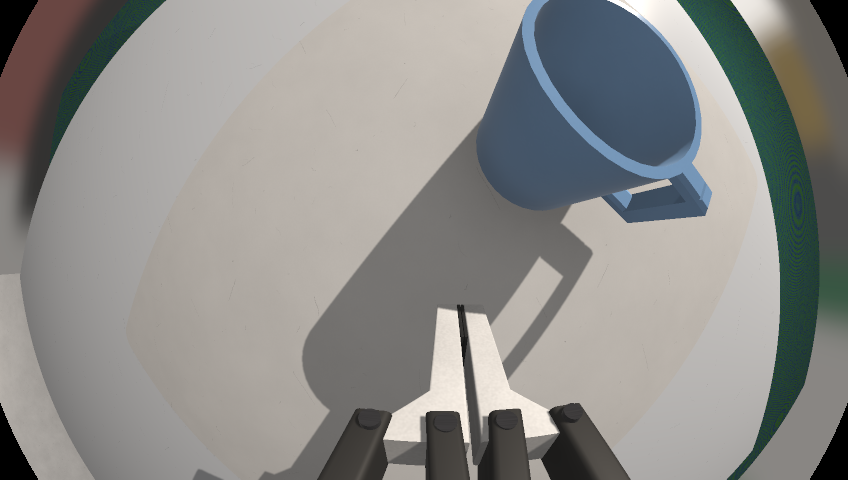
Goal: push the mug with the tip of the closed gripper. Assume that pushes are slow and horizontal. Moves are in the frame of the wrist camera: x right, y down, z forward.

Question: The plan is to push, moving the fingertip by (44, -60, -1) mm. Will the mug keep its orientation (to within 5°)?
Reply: Yes

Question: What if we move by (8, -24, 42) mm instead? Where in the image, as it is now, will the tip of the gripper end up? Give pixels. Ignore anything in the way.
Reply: (465, 246)

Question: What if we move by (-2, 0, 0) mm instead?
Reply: (454, 319)
